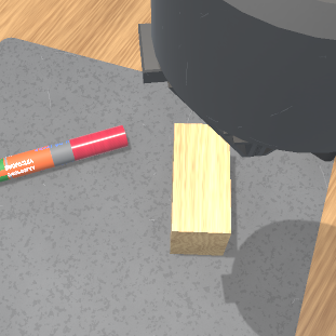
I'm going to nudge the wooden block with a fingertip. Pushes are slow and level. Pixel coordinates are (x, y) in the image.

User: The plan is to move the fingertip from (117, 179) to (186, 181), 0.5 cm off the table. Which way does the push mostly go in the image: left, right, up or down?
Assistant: right

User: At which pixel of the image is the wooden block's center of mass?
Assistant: (199, 190)

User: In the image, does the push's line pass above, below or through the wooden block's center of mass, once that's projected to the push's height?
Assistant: Above it

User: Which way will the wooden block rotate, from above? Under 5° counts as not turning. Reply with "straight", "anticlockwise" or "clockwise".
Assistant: clockwise
